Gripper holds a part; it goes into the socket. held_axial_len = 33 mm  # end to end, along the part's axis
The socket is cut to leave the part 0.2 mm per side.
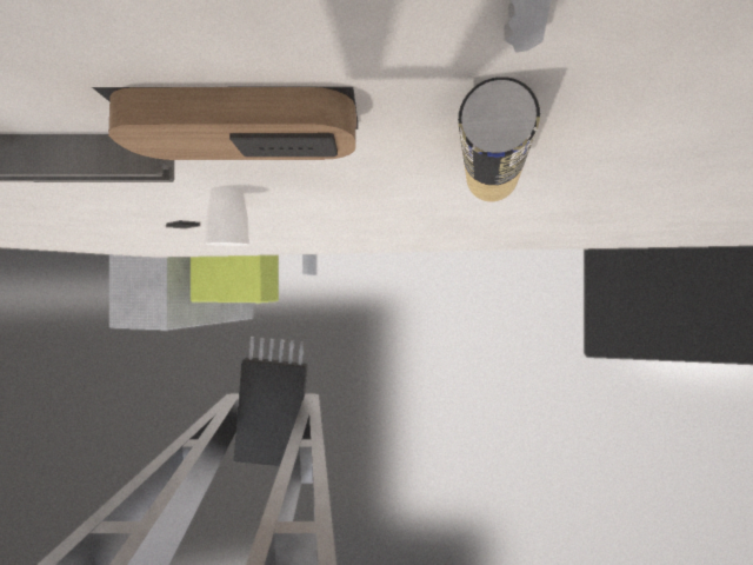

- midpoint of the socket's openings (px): x=285, y=148
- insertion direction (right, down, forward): [0.00, -1.00, 0.08]
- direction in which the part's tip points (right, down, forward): [0.10, -0.99, -0.09]
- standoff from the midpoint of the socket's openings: 50.0 mm
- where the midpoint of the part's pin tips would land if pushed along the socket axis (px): x=280, y=148
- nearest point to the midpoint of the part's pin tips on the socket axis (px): x=283, y=339
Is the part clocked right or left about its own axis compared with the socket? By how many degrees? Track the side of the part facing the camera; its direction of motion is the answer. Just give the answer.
0°
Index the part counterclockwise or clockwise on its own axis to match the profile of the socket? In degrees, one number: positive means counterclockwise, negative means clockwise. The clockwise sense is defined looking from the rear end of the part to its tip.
0
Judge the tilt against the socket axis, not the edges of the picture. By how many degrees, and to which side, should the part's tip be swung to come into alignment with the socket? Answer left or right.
4 degrees, left
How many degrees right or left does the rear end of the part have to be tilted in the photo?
4° right.
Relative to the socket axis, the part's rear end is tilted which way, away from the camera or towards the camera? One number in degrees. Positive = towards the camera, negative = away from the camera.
-11
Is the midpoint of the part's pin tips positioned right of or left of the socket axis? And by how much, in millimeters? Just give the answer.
1.4 mm left
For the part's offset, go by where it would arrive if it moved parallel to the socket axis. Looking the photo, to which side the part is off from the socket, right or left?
Left
